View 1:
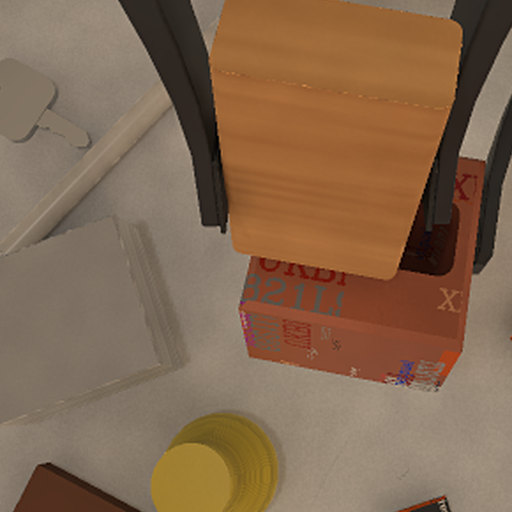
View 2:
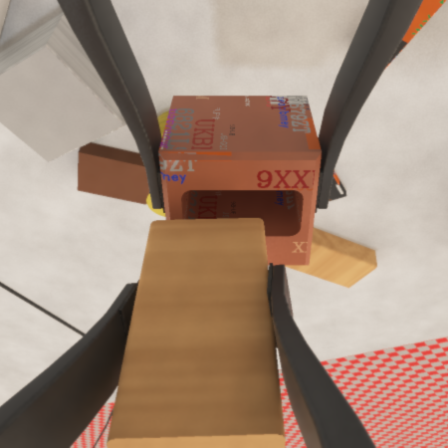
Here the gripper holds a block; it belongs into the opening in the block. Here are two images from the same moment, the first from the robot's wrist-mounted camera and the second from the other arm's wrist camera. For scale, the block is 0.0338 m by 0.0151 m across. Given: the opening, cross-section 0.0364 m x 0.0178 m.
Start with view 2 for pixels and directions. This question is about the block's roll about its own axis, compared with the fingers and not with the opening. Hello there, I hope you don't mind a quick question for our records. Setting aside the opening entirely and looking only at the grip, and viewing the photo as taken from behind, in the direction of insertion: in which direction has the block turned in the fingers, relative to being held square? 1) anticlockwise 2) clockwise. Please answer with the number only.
2

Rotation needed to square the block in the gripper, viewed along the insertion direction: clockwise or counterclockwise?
Counterclockwise

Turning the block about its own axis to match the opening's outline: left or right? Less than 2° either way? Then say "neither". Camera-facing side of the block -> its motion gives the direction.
neither

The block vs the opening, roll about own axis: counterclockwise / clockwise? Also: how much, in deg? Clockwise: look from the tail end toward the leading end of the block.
Counterclockwise, 1°

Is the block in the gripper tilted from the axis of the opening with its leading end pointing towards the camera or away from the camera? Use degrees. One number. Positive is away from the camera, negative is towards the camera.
1

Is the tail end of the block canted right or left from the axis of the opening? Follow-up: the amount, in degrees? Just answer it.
Right, 1°

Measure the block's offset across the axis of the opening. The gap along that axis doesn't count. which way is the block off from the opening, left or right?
left

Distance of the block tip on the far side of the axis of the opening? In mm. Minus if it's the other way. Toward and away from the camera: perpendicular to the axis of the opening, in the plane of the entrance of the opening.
6

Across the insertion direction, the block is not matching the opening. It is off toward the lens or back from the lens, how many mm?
Back from the lens, 6 mm.

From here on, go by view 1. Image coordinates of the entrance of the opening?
(371, 224)

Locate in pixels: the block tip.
(318, 232)

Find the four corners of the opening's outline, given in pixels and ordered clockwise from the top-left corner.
(296, 172), (462, 202), (451, 279), (279, 247)

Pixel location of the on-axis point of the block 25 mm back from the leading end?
(324, 178)

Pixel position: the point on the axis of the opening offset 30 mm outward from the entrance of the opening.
(383, 159)

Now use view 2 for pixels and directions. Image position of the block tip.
(208, 238)

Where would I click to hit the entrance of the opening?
(242, 213)

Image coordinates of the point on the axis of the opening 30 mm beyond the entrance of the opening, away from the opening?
(242, 286)

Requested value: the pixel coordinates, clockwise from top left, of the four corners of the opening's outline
(180, 190), (304, 190), (300, 236), (184, 236)

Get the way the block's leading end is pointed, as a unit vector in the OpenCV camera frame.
[-0.02, -0.57, 0.82]

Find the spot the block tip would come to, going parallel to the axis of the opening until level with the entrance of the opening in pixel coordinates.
(208, 229)

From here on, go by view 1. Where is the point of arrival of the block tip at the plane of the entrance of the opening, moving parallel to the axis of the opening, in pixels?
(318, 241)
